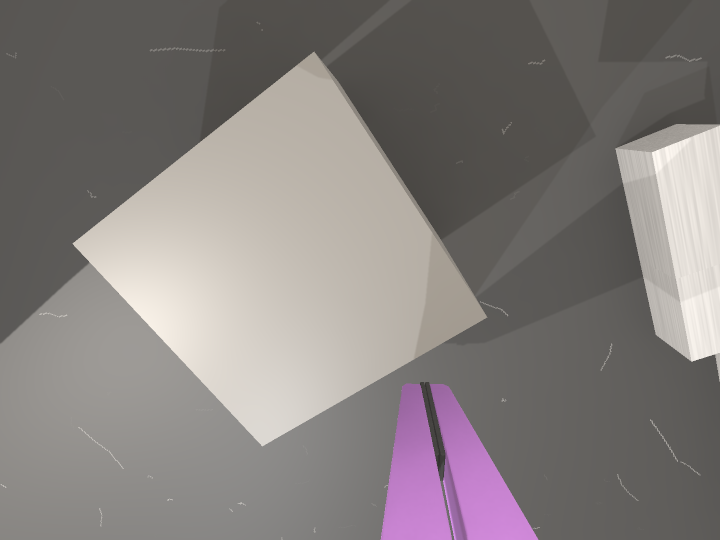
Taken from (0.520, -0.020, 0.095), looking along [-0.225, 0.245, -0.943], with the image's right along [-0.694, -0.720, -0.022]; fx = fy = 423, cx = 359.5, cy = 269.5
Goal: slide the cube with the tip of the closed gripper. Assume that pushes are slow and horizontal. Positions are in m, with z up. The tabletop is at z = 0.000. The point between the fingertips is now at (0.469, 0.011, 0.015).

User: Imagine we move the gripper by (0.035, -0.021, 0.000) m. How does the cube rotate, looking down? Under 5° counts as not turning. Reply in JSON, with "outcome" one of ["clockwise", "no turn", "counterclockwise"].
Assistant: {"outcome": "counterclockwise"}

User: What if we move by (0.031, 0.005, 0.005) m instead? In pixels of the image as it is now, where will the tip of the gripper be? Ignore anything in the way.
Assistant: (305, 328)
